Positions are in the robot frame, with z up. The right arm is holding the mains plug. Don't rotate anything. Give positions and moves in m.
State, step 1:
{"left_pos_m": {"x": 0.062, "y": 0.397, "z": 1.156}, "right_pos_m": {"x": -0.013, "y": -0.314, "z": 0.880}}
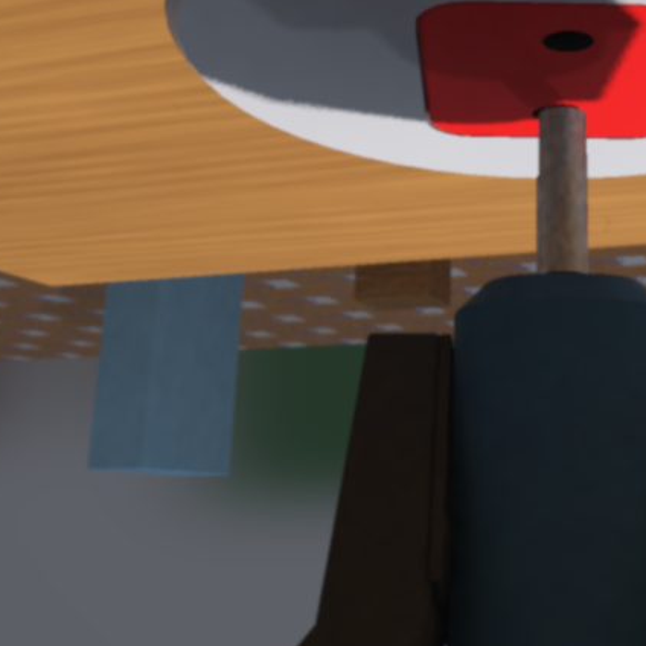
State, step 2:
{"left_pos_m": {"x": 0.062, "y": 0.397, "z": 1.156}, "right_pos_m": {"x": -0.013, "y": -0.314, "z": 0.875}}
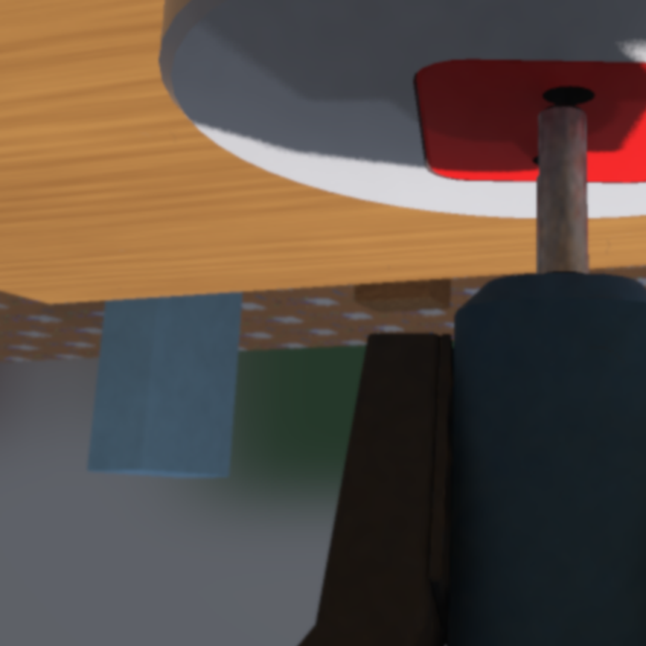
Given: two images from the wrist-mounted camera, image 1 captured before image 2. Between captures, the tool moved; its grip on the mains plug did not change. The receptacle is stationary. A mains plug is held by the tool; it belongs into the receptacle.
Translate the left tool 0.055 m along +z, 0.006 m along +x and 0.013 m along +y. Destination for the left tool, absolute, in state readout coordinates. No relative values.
{"x": 0.068, "y": 0.410, "z": 1.211}
